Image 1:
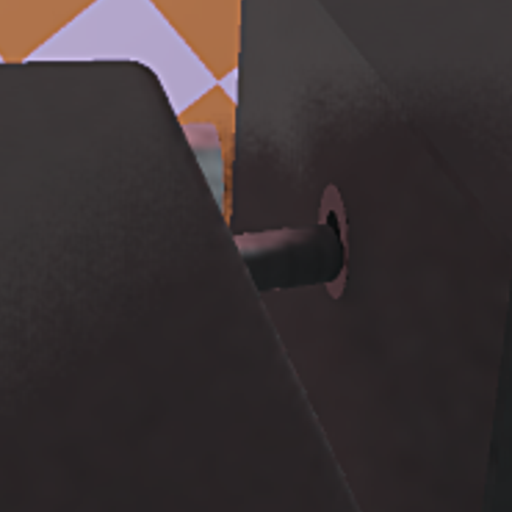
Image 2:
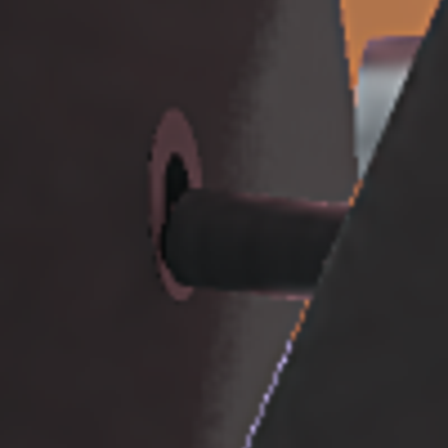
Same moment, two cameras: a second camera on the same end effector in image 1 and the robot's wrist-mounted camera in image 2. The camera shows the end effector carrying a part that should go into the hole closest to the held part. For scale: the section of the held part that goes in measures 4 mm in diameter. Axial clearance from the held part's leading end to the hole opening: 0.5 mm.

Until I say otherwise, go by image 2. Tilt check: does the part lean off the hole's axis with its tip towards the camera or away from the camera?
away
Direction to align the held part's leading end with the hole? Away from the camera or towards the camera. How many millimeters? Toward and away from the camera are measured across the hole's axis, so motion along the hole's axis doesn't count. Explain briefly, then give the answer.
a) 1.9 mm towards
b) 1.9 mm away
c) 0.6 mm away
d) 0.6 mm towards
Image 2: tip at (177, 235), hole at (176, 205)
Image 1: tip at (334, 251), hole at (333, 241)
Let g be the gap along the axis, d the offset away from image 2's camera, and s the offset downward in image 2
s ≈ 1.2 mm
In image 2 it looks 0.0 mm out along the axis: 0.96 g + 0.27 d = 0.0
In image 1 it looks 0.7 mm across the axis (down is positive): -0.78 d - 0.63 s = 0.7
Solving: g = 0.5 mm, d = -1.9 mm
Final answer: b
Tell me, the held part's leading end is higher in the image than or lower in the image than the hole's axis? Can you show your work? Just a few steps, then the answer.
Tip at (177, 235), hole at (176, 205)
Gap along the axis ≈ 0.5 mm
Pushed straight in, it lands at (164, 235)
Its miss has a component of 30.1 px down in the image
Scale that way ≈ 24.54 px/mm
Offset = 30.1 / 24.54 = 1.2 mm
Final answer: lower
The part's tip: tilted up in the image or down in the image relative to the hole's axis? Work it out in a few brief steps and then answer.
Tip at (177, 235)
10 mm back along its center line: (408, 262)
If it were straight, that would be at (427, 225)
The difference has a component of 35.5 px down in the image
At about 24.88 px/mm, that's 35.5 / 24.88 = 1.4 mm
Its rear end leans asin(1.4 / 10) = 8° that way, so its tip points up in the image
Final answer: up
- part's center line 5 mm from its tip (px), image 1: (268, 261)
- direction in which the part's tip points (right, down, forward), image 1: [0.94, -0.12, 0.31]
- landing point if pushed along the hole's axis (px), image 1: (342, 251)
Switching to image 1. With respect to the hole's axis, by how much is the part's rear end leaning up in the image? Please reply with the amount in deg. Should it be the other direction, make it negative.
-5
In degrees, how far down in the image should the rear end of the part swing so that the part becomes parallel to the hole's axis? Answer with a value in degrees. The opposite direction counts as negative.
-5
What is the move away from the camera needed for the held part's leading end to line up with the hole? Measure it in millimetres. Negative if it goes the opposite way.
2.1
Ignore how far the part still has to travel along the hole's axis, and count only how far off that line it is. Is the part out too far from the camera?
No
